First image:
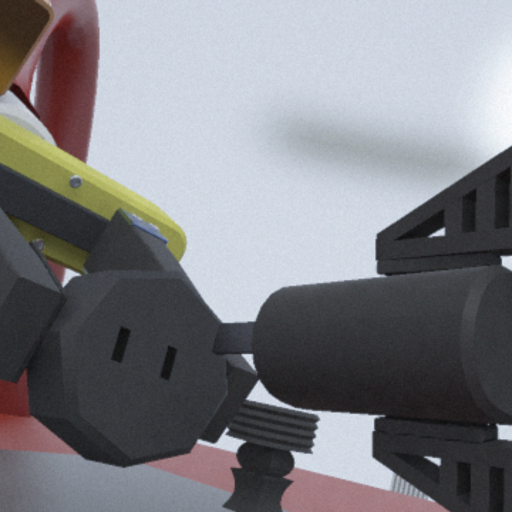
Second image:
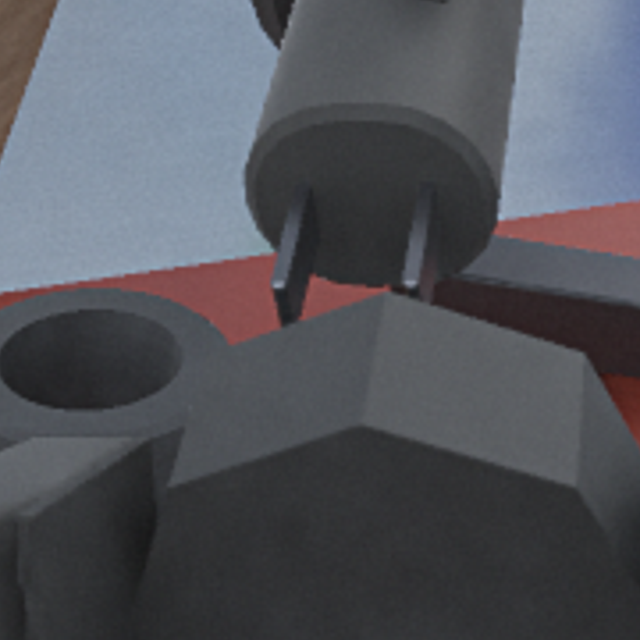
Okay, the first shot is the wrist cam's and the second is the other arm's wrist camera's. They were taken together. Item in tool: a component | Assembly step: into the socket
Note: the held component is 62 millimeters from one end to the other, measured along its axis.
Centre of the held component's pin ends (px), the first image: (238, 349)
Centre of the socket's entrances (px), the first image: (145, 354)
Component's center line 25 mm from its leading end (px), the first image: (327, 348)
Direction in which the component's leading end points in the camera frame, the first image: [-0.71, 0.00, 0.70]
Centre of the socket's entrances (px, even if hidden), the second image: (456, 462)
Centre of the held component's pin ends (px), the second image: (348, 309)
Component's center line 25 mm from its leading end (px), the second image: (379, 163)
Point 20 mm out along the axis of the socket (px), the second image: (474, 326)
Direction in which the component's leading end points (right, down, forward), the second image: [0.00, 0.72, -0.70]
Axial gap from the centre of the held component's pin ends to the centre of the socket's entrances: 17 mm
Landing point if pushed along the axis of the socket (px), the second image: (324, 423)
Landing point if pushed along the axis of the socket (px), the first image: (191, 349)

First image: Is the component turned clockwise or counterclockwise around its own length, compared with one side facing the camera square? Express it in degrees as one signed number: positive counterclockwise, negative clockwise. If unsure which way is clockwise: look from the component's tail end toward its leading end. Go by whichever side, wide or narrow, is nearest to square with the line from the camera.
-20

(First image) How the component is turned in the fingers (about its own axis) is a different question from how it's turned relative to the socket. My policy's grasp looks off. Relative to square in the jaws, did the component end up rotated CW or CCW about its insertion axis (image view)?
CW

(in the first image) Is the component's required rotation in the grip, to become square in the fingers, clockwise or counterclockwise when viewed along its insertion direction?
Counterclockwise

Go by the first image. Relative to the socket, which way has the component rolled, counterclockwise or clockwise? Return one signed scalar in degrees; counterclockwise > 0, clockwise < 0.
-1

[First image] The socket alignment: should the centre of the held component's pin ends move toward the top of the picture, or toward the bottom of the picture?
Down

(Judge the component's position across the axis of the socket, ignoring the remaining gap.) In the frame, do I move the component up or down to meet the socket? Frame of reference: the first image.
down

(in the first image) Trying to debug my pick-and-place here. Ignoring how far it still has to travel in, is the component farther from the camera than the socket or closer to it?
Farther

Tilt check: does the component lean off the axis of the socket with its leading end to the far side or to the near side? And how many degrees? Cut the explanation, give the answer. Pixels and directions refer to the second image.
0°
